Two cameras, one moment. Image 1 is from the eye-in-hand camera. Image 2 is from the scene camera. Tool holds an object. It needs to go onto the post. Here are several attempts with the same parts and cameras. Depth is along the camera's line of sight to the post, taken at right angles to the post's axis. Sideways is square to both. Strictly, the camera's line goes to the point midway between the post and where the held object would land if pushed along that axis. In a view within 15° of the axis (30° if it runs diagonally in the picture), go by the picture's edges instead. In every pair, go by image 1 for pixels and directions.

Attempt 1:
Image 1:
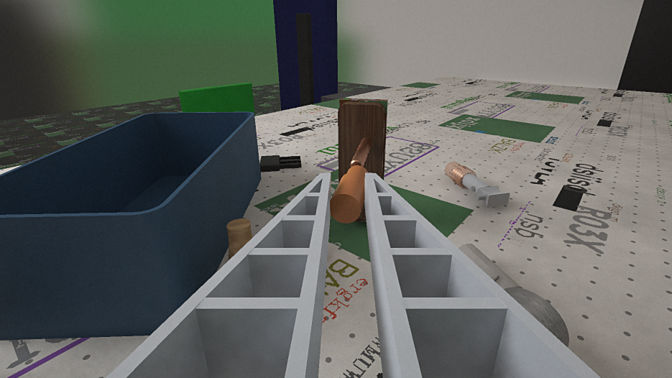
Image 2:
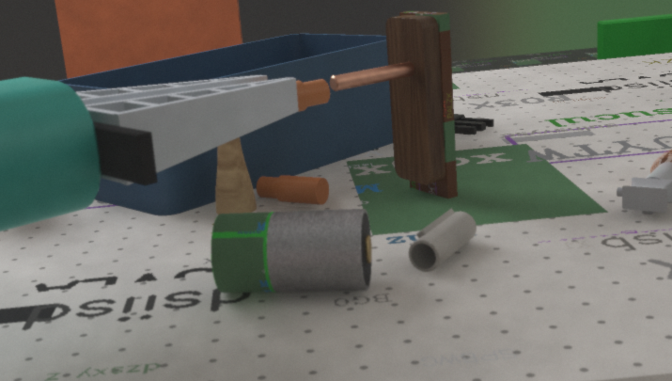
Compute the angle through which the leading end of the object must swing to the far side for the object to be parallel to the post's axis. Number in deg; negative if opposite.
0.0
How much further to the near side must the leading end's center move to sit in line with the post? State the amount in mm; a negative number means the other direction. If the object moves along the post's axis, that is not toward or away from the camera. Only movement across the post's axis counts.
+1.4
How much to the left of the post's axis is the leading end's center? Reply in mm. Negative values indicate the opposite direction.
-2.7
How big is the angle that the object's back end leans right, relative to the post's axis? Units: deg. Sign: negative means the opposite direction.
0.0
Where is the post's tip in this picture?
[356, 166]
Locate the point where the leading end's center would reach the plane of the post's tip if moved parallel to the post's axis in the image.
[359, 170]

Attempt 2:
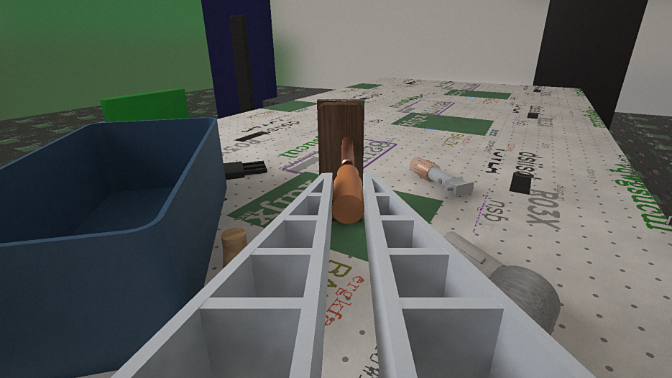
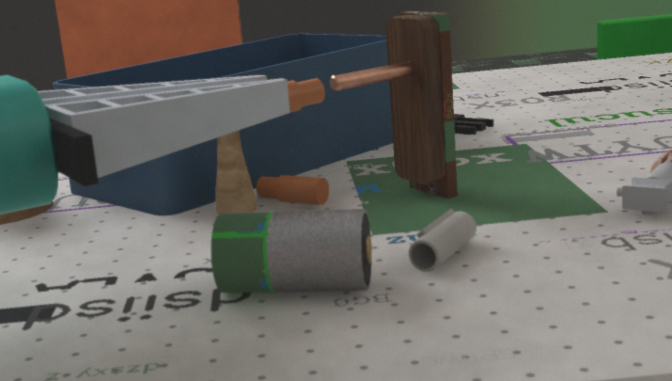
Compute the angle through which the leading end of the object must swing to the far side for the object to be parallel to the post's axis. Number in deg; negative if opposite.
+1.4
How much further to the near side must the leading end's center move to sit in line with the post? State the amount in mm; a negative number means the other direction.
+1.8
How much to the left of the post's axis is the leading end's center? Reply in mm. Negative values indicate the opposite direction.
0.0
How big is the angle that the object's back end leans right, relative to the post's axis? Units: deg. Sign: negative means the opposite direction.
-0.3
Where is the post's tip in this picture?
[347, 165]
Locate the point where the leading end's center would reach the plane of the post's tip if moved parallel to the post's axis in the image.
[347, 168]

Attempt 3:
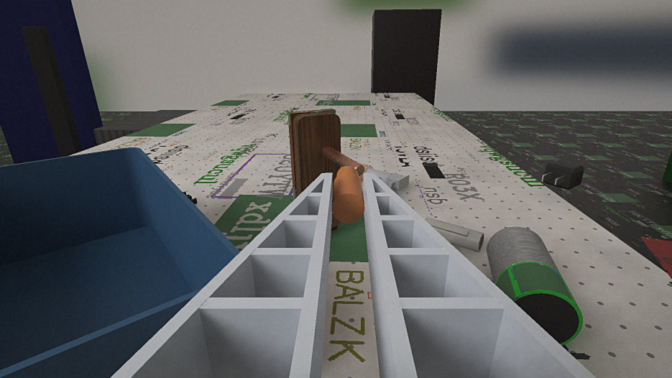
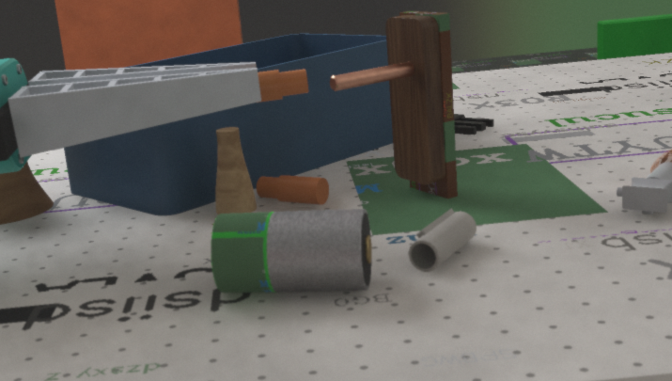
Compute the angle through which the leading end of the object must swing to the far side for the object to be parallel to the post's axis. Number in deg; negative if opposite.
-20.7
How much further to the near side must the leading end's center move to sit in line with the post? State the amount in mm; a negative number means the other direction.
-10.3
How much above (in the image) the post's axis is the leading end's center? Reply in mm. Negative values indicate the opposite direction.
-5.9
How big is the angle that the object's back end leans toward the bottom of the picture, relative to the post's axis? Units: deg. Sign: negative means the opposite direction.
+17.0
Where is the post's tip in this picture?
[359, 171]
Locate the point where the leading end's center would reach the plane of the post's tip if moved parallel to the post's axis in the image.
[341, 171]

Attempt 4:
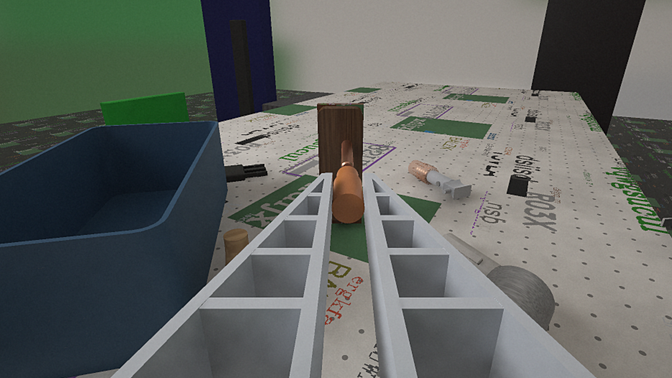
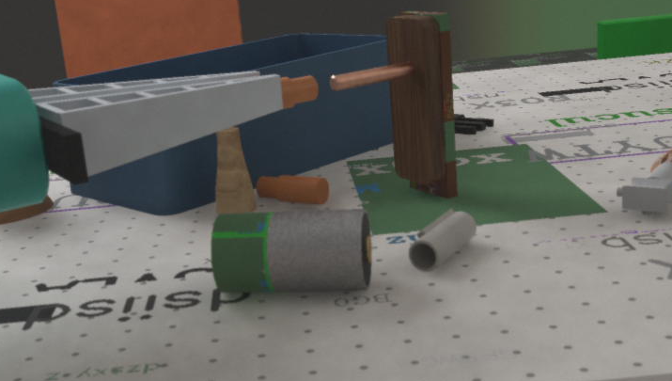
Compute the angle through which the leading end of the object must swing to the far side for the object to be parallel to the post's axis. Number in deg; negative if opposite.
0.0
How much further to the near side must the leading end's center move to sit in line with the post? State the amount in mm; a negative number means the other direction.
0.0
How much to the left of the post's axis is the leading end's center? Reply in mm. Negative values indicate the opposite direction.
0.0
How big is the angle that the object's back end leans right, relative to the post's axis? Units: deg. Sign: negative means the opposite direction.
0.0
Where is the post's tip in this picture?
[347, 168]
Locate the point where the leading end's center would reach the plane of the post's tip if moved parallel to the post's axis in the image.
[347, 168]

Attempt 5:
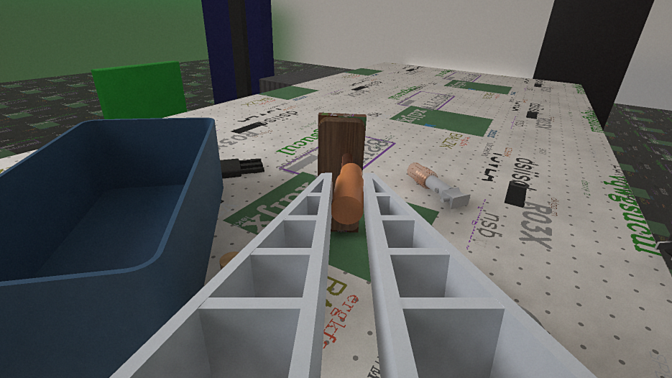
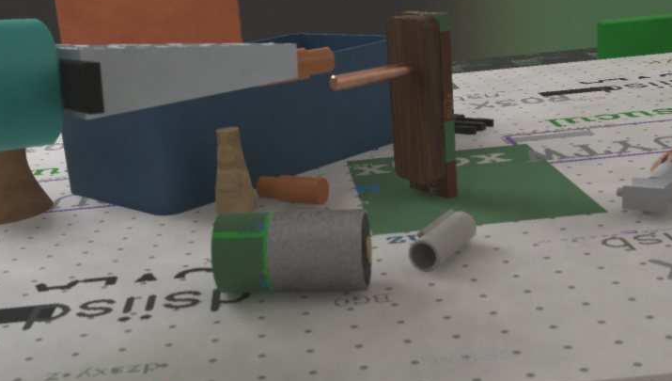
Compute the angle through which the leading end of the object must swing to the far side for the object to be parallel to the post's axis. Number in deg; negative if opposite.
-0.2
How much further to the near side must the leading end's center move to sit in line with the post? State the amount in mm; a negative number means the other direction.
-12.2
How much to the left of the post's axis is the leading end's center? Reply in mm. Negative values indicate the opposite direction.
-2.2
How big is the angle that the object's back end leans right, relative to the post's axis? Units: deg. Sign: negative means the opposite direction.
-3.7
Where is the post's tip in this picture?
[347, 190]
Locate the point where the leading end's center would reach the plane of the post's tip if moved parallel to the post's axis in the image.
[351, 171]
